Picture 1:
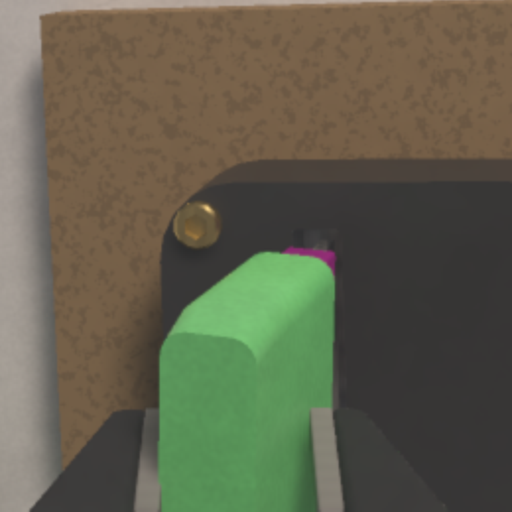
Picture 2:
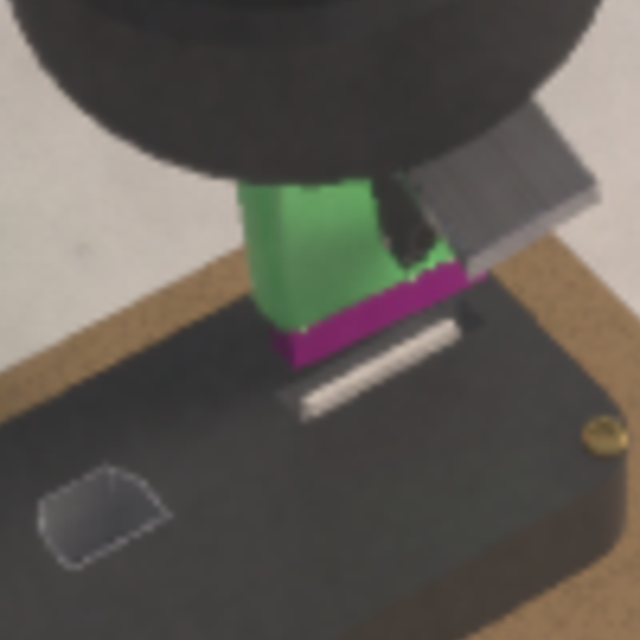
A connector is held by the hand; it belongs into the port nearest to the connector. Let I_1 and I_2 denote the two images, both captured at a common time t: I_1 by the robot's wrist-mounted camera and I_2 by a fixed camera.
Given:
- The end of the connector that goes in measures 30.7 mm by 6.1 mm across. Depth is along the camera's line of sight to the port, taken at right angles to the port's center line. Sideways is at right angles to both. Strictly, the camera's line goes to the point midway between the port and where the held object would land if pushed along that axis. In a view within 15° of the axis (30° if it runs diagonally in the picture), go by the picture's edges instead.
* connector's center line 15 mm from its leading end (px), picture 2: (369, 230)
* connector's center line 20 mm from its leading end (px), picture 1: (257, 432)
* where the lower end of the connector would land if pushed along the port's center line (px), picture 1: (320, 348)
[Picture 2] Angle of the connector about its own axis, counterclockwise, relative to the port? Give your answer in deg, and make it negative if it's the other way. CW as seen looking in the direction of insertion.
-3
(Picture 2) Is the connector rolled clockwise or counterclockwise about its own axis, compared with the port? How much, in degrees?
clockwise, 3°
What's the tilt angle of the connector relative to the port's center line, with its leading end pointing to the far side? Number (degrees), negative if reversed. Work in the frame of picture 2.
-6
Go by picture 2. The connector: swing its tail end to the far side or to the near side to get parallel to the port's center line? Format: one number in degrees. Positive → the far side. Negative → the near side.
-6
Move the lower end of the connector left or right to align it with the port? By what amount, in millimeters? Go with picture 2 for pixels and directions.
0.0 mm
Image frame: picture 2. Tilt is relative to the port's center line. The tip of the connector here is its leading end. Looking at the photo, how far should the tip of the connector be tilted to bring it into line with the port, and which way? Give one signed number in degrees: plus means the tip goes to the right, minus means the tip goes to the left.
-4°
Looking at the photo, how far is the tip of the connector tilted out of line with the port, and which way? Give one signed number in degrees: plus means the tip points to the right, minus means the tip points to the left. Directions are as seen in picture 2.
4°
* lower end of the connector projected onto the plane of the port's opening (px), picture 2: (381, 358)
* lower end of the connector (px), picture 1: (308, 373)
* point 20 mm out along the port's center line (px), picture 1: (294, 401)
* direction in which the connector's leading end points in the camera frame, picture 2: [0.12, 0.79, 0.60]
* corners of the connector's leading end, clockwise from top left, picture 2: (271, 346), (463, 253), (486, 278), (293, 371)
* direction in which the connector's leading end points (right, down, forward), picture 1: [0.32, -0.09, 0.94]
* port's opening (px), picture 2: (381, 358)
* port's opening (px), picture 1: (320, 348)
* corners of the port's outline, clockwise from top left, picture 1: (291, 229), (341, 229), (349, 467), (300, 465)
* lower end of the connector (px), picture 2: (379, 311)
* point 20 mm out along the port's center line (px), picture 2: (378, 262)
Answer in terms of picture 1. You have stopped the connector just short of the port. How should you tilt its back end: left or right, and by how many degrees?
Right, 6°
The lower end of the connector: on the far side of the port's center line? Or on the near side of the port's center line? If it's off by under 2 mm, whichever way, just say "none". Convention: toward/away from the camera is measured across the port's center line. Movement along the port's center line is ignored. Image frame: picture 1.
none
